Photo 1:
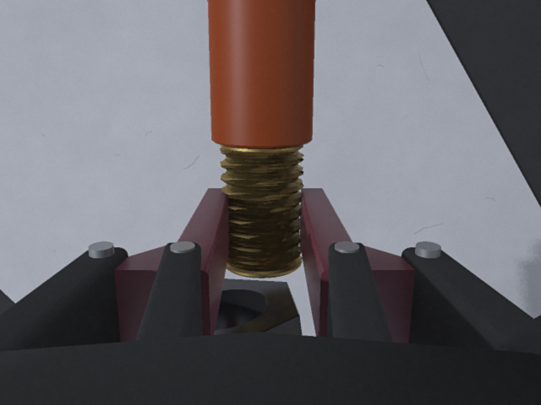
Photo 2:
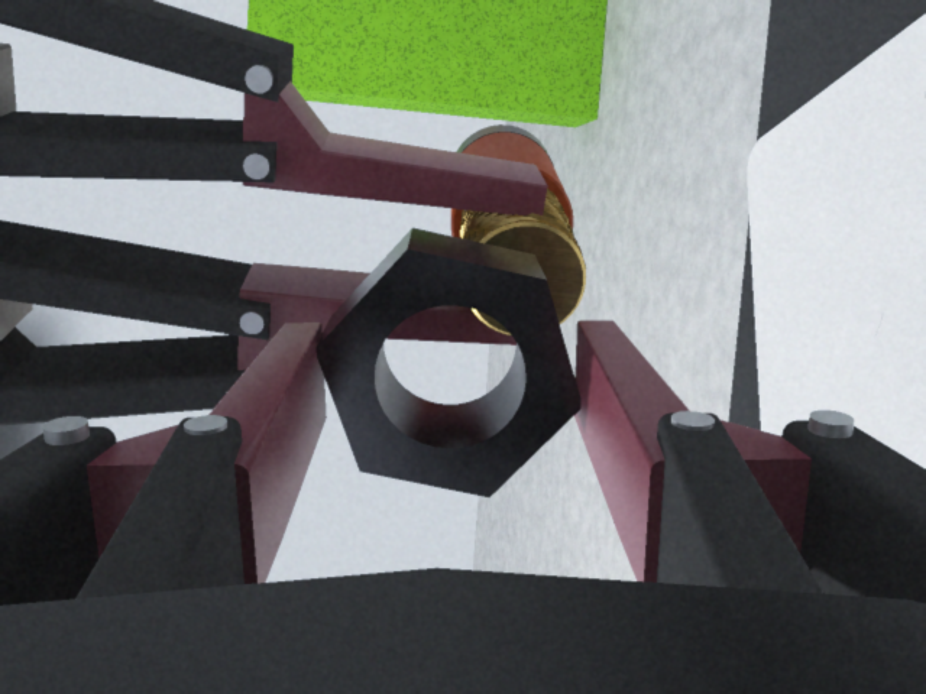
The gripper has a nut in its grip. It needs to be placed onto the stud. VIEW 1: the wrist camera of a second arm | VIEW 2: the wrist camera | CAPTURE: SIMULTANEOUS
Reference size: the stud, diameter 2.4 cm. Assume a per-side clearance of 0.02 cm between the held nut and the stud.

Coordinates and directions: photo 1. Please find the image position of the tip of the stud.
[262, 263]
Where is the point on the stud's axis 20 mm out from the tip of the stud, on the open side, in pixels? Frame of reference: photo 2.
[535, 323]
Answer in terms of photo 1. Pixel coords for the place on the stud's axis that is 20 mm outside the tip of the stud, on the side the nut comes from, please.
[262, 325]
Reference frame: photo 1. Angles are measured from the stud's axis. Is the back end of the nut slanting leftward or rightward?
It slants rightward.
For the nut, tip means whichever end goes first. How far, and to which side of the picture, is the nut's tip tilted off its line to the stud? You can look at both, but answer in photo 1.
7° to the left
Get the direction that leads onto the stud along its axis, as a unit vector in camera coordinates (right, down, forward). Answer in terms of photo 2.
[-0.01, -0.41, 0.91]
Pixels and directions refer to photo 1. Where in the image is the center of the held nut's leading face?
[223, 308]
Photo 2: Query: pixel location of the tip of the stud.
[525, 281]
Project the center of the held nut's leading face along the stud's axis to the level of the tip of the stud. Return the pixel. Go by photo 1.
[222, 281]
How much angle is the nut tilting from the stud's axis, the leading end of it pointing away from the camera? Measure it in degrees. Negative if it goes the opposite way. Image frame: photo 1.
1
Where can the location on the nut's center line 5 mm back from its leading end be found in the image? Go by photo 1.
[226, 324]
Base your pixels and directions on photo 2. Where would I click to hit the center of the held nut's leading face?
[449, 342]
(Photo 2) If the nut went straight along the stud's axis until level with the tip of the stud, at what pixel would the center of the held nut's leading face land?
[449, 325]
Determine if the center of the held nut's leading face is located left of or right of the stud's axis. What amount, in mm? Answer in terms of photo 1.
Left, 11.0 mm
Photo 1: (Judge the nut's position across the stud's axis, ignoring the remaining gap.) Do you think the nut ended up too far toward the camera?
Yes
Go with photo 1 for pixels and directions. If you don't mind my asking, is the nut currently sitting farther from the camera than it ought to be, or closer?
closer
